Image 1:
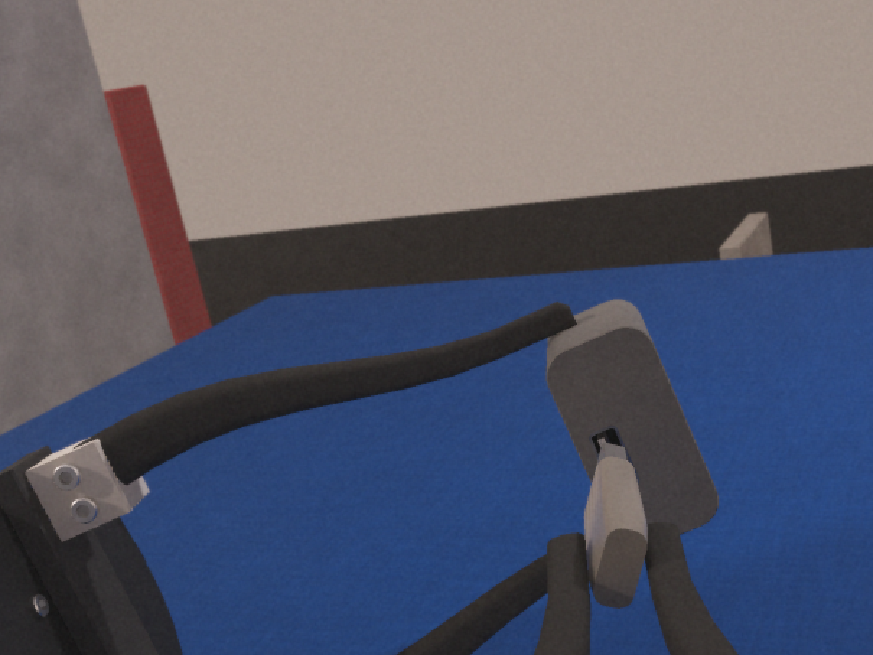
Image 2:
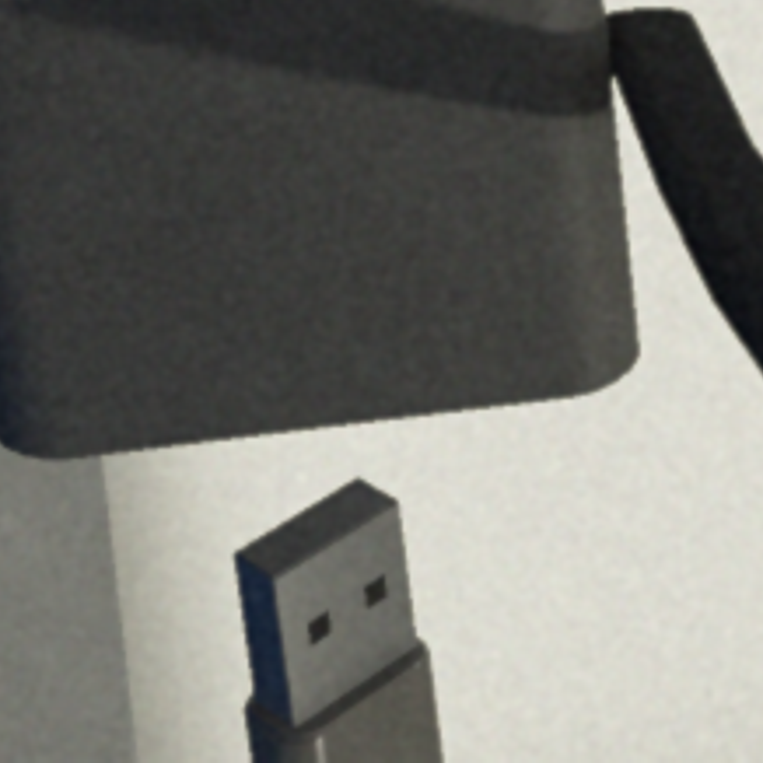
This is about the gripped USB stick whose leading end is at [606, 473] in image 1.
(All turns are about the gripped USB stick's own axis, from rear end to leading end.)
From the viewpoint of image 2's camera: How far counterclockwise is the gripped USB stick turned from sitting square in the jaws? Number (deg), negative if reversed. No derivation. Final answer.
+22

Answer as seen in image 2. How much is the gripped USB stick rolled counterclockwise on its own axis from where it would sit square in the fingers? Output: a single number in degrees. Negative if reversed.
+22
